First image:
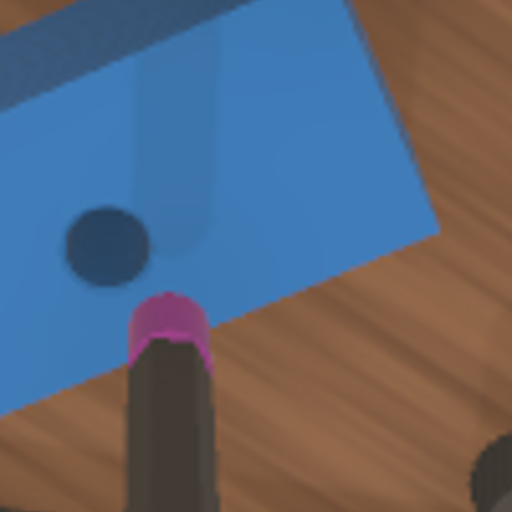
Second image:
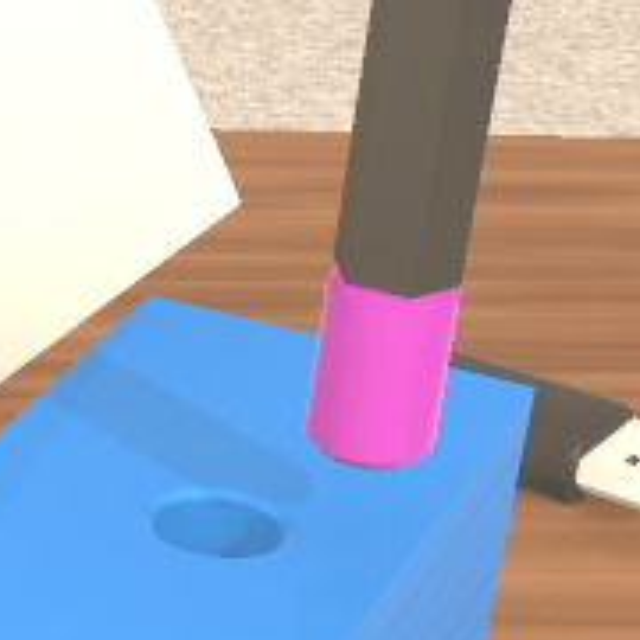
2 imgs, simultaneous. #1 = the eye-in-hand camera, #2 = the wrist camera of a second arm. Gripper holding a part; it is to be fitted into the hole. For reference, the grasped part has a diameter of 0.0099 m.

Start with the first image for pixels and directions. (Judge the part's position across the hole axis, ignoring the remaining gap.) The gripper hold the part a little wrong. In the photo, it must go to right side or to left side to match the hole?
Left side

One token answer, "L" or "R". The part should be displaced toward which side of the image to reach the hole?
L

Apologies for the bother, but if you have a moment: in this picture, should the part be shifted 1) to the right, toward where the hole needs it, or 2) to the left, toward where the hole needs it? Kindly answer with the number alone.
2

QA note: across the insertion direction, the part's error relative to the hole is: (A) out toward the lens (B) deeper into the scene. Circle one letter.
B

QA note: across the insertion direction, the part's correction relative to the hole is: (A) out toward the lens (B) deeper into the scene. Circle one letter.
A
